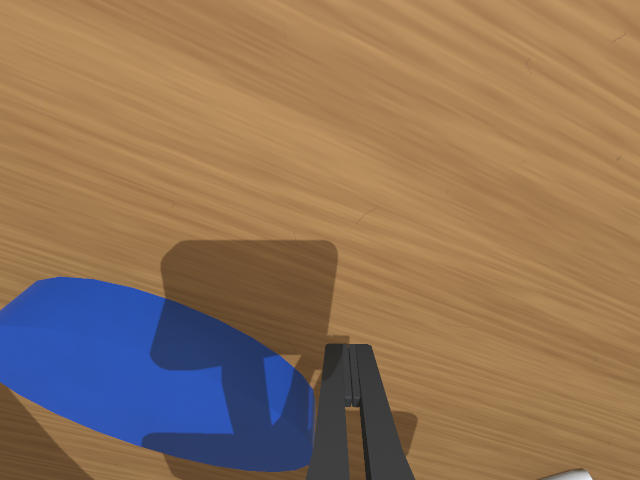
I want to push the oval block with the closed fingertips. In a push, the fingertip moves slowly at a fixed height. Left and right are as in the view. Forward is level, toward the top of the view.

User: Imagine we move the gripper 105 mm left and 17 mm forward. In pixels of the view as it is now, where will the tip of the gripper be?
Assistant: [24, 308]

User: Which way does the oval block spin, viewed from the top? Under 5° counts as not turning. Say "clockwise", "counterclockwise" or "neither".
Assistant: neither
